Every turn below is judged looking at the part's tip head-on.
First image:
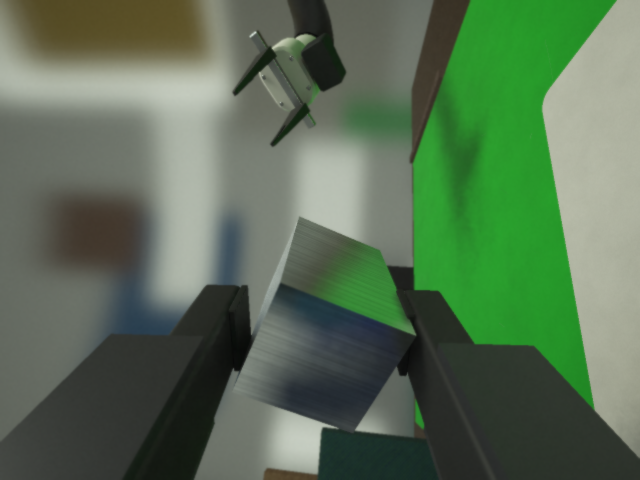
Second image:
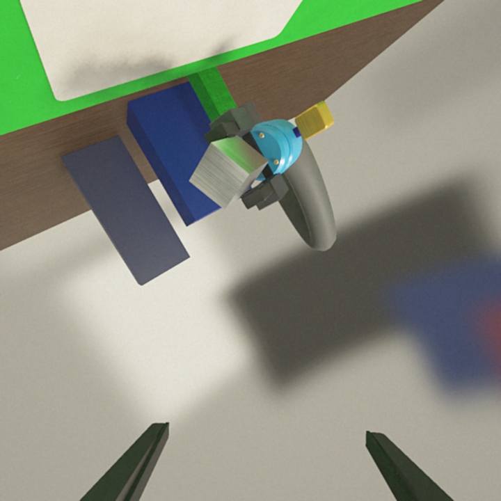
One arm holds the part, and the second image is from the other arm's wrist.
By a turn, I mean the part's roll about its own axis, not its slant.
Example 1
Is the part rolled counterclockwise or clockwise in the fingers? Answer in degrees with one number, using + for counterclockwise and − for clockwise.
+22
